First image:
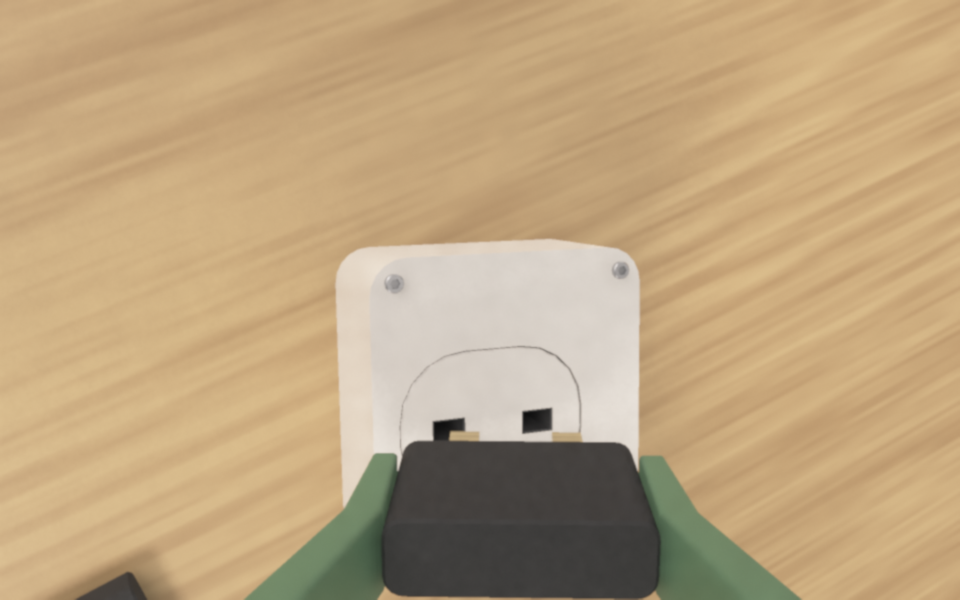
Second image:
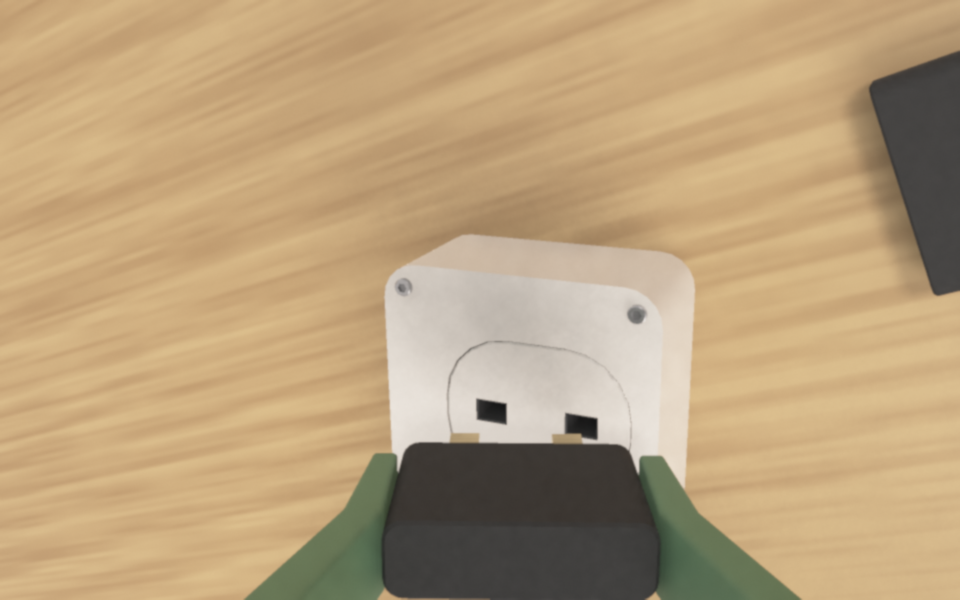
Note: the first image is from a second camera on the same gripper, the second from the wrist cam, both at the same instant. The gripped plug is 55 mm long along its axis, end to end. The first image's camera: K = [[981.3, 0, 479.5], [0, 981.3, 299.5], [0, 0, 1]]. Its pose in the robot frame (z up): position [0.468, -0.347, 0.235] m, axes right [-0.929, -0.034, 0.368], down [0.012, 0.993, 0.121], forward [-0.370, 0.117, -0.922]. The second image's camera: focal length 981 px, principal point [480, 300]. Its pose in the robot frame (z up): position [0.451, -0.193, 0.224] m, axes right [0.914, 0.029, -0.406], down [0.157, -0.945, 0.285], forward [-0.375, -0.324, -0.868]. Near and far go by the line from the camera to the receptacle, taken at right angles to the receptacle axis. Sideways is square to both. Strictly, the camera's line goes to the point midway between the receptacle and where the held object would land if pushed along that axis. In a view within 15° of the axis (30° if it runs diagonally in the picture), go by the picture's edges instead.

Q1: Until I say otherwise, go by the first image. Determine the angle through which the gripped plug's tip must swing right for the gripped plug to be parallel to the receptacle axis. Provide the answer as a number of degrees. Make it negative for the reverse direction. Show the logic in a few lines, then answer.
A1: Tip at [515, 439]
50 mm back along its center line: [519, 546]
If it were straight, that would be at [632, 513]
The difference has a component of 102.4 px left
At about 5.31 px/mm, that's 102.4 / 5.31 = 19.3 mm
Its rear end leans asin(19.3 / 50) = 23° that way, so its tip points right
Answer: -23
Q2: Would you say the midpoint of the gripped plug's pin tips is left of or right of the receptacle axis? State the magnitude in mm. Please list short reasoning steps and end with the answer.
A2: Tip at [515, 439], receptacle at [494, 425]
Gap along the axis ≈ 12.5 mm
Pushed straight in, it lands at [493, 425]
Its miss has a component of 0.4 px left
Scale that way ≈ 4.04 px/mm
Offset = 0.4 / 4.04 = 0.1 mm
Answer: left, 0.1 mm
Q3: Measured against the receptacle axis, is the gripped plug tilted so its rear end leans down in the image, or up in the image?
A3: down
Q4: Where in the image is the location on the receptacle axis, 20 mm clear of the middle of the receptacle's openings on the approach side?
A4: [530, 448]
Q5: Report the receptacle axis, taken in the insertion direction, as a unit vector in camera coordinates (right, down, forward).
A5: [-0.37, -0.12, 0.92]
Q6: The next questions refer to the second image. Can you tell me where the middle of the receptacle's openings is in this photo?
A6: [535, 418]
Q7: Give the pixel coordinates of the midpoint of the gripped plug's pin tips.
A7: [515, 441]
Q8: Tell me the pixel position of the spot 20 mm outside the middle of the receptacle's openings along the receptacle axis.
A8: [501, 455]
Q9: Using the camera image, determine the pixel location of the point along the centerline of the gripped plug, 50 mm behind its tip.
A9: [519, 548]
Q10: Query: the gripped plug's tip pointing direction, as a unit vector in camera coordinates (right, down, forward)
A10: [0.02, -0.22, 0.97]
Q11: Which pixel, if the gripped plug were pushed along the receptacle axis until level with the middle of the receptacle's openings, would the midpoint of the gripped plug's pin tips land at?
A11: [535, 418]
